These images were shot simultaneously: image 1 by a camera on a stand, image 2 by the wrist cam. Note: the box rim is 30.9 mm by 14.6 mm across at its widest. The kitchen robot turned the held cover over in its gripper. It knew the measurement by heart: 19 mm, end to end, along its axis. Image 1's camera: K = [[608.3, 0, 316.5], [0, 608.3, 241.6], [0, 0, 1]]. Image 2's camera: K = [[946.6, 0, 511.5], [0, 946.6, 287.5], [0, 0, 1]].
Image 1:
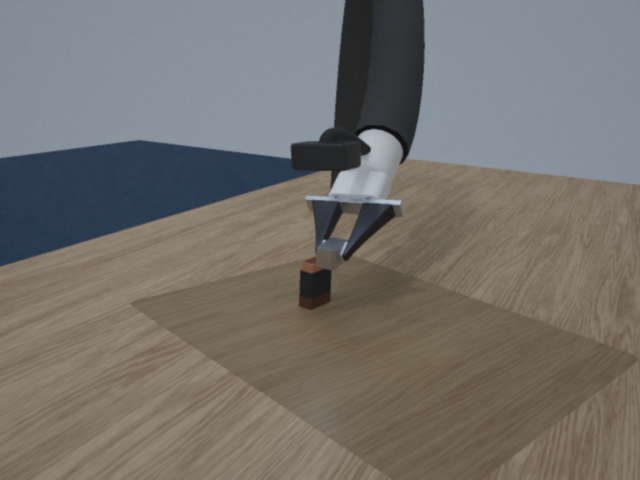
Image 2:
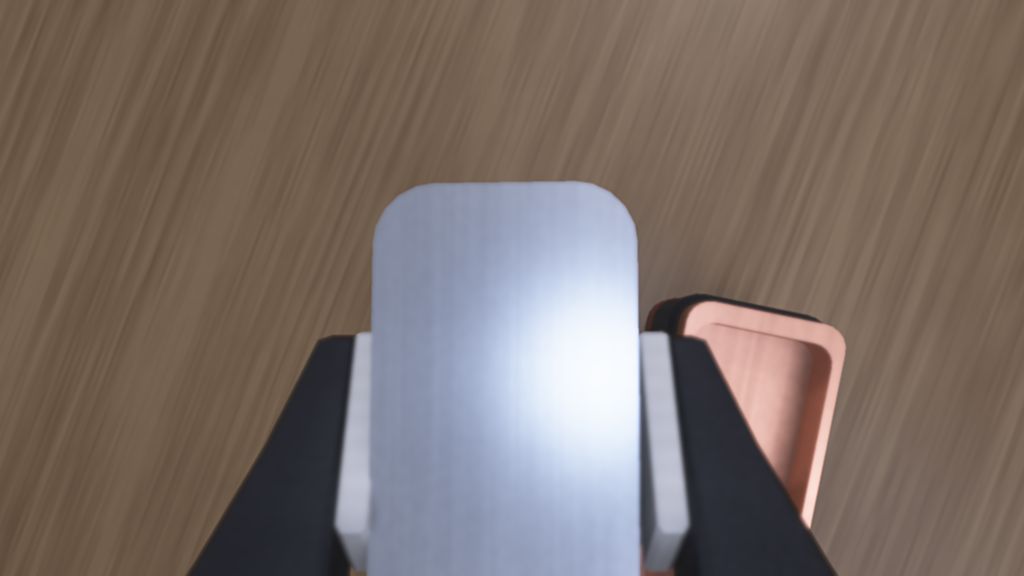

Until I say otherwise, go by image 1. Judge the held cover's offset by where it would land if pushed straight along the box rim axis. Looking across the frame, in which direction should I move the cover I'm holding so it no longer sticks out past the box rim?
To the left.
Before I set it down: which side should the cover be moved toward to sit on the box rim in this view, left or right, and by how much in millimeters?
Left, 15.2 millimeters
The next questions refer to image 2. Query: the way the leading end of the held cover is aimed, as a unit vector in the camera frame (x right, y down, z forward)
[0.09, 0.09, 0.99]
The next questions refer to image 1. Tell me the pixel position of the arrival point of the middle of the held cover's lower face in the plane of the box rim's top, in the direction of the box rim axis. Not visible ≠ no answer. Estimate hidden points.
[332, 264]
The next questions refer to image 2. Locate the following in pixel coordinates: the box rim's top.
[736, 477]
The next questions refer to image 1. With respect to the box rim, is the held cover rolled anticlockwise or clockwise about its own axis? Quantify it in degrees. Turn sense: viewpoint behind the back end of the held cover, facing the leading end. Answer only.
12 degrees anticlockwise
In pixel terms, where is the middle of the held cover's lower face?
[332, 262]
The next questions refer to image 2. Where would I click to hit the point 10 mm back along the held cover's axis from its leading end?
[513, 421]
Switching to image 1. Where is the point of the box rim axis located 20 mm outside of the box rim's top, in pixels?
[317, 239]
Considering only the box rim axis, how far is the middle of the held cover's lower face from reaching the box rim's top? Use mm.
2.3 mm
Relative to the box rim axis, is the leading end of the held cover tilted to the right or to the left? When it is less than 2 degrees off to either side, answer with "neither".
neither
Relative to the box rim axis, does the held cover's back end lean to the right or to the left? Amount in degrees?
1 degree left
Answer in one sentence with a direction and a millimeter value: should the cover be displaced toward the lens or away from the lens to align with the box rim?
It should be displaced 13.4 mm away from the lens.
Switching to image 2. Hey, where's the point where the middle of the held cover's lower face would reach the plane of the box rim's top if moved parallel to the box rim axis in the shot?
[525, 413]
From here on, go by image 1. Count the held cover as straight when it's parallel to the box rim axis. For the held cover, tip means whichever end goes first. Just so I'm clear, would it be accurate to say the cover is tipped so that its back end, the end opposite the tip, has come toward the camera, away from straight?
Yes
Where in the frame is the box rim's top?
[316, 259]
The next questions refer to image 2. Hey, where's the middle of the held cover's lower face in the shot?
[523, 416]
